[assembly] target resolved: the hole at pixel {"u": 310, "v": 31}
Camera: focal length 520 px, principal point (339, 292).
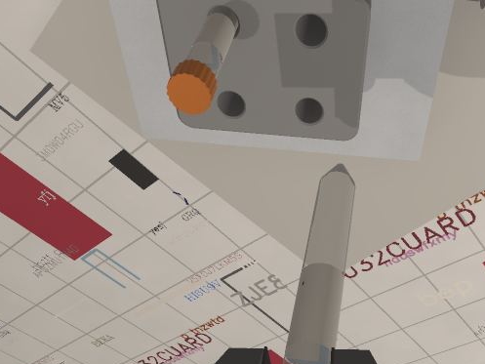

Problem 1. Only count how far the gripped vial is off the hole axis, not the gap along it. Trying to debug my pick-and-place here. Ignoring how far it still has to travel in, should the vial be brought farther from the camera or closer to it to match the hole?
Closer
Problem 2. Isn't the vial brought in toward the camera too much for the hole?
No
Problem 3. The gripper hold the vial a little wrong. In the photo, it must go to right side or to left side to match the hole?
Left side
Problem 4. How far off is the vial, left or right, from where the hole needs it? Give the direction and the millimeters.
13.9 mm right
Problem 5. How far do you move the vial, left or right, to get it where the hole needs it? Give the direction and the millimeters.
13.9 mm left
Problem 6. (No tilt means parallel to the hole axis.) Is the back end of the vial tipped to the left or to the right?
left
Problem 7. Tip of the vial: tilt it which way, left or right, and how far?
3° to the left
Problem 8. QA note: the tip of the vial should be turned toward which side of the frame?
Left
